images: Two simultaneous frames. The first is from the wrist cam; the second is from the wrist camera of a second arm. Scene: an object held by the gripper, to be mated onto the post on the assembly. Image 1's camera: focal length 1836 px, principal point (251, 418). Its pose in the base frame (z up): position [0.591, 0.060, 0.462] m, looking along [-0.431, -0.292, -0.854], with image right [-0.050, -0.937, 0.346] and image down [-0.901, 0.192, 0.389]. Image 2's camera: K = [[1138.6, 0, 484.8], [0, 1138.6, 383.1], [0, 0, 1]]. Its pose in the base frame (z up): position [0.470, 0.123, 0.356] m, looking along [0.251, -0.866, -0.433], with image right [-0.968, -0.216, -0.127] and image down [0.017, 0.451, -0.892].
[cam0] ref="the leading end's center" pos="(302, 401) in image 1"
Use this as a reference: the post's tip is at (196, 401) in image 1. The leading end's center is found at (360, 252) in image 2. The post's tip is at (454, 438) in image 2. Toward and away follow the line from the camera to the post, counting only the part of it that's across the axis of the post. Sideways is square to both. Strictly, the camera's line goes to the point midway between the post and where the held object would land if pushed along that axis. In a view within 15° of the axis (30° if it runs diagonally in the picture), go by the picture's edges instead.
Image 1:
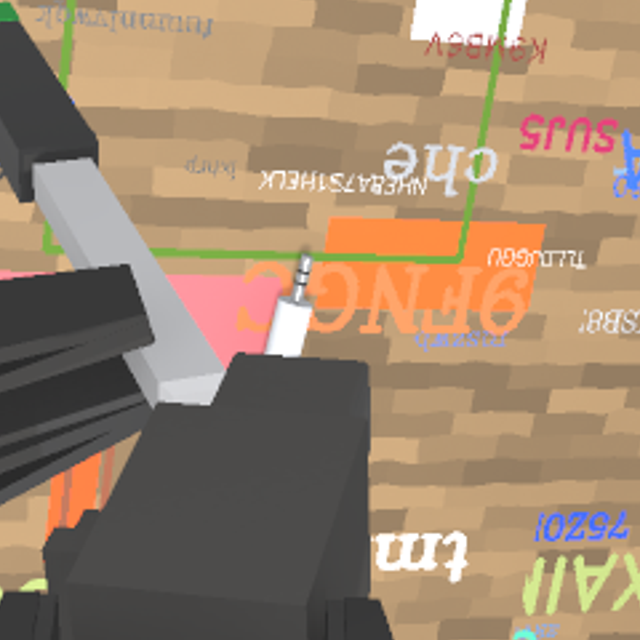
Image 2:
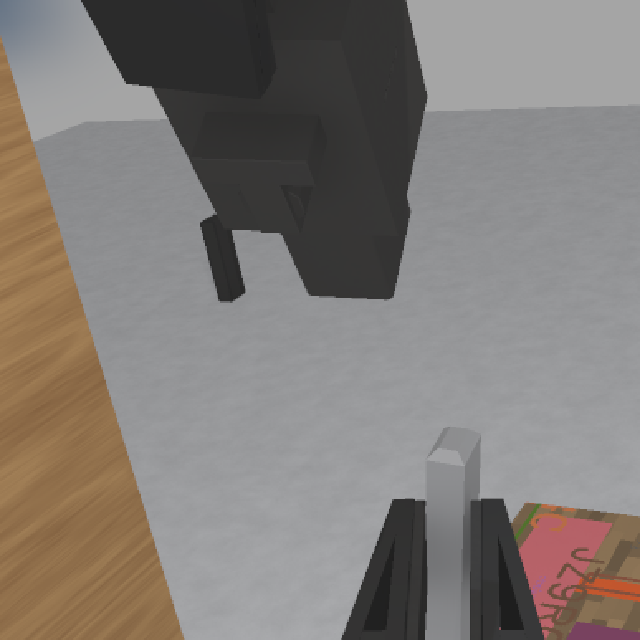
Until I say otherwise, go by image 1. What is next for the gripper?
Swing the object's back end 28 degrees right and 17 degrees away from the camera, pivoting on its leading end. Turn it 5 degrees clockwise, as seen from its back end. Shift the object 9.1 mm left and 9.4 mm away from the camera. Then push it straight on.
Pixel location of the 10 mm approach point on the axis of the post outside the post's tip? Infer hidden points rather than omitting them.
(226, 452)
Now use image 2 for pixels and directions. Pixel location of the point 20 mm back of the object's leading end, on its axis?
(319, 135)
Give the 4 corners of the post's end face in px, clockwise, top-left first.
(450, 426), (469, 429), (457, 451), (438, 448)
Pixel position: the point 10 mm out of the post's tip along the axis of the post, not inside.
(455, 364)
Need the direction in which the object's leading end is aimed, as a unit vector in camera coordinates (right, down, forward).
[0.11, 0.49, 0.86]
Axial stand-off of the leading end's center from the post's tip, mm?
21.0 mm
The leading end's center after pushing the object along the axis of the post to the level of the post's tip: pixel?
(364, 409)
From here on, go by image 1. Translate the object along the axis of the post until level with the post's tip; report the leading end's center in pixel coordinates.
(230, 294)
